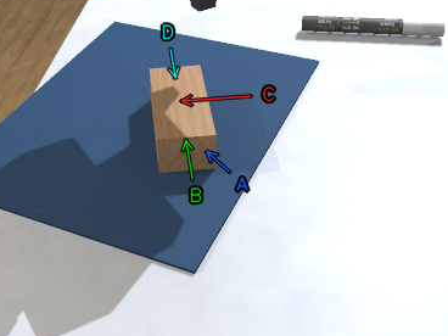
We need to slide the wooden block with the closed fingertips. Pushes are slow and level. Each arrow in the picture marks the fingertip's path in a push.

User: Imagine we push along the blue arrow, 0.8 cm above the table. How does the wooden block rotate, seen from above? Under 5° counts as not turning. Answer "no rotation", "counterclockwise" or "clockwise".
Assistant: no rotation
